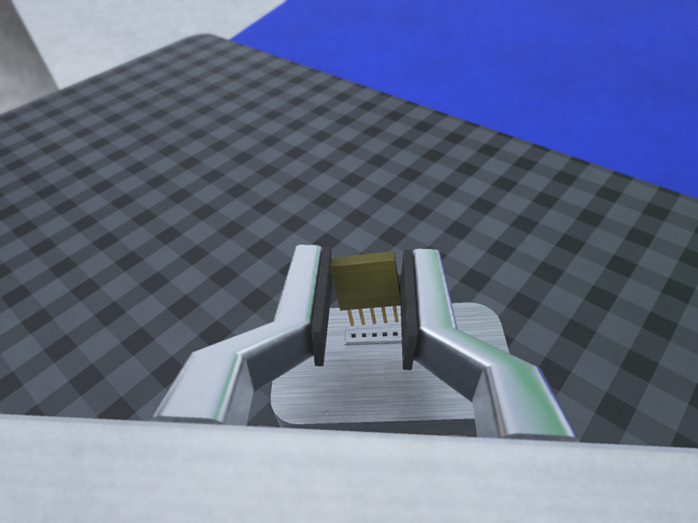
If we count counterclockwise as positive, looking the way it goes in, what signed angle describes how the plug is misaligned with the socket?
-3°
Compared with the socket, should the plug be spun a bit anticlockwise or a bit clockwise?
anticlockwise
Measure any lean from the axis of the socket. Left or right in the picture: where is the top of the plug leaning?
Left
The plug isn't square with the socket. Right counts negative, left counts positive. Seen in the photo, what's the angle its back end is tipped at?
6°
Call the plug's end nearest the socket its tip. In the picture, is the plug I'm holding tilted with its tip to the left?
No
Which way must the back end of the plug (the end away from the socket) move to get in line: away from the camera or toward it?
Toward it
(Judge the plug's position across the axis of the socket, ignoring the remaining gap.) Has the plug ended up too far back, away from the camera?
No
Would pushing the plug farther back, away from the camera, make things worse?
No
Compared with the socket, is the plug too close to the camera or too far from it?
Too close
